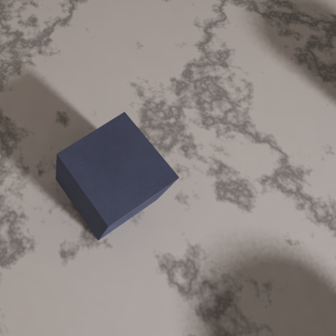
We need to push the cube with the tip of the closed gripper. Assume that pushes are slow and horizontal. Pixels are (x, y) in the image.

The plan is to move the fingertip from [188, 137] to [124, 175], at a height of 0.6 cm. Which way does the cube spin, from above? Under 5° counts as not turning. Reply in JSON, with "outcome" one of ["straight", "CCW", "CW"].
{"outcome": "straight"}
